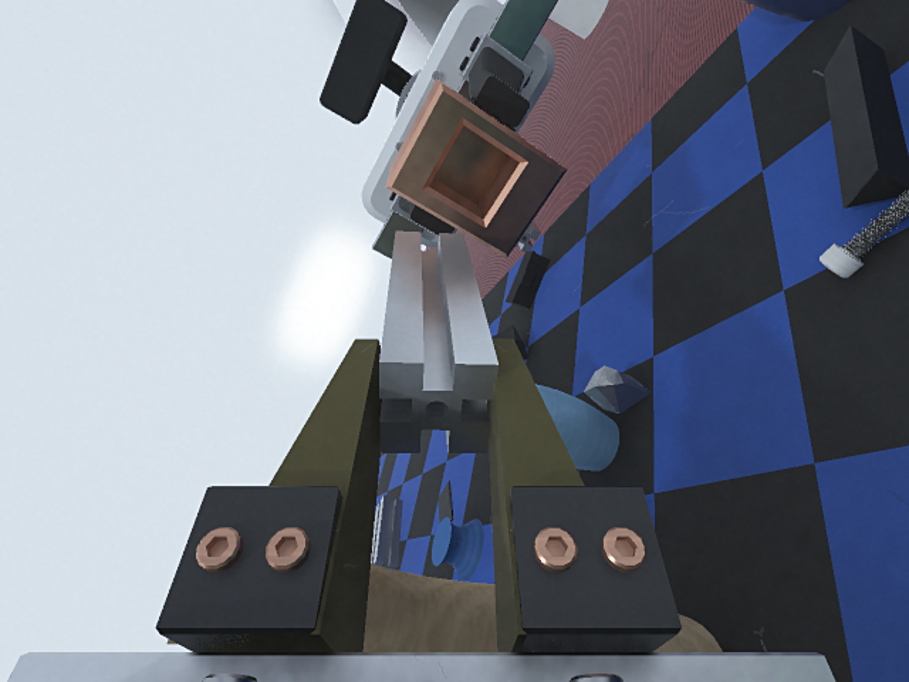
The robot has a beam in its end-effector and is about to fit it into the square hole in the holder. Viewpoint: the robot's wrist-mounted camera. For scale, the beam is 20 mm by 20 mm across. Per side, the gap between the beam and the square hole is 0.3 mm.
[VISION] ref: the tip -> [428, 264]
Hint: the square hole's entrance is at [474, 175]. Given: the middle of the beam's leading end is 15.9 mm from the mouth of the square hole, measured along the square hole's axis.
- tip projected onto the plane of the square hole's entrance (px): [427, 247]
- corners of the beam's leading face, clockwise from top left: [395, 230], [463, 234], [458, 296], [394, 293]
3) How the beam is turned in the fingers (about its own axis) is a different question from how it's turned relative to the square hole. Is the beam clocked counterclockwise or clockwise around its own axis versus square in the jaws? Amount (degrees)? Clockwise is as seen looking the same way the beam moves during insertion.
clockwise, 4°
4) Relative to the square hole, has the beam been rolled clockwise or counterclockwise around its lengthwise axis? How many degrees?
counterclockwise, 28°
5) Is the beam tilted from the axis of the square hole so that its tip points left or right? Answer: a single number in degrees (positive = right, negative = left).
0
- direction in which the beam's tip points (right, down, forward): [-0.07, -0.50, 0.86]
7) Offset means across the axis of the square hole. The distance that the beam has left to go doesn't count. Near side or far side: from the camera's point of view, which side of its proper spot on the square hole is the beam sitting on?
Far side
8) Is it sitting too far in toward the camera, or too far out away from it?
Too far out away from it
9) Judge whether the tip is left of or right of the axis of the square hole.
left
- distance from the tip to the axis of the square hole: 2.72 cm
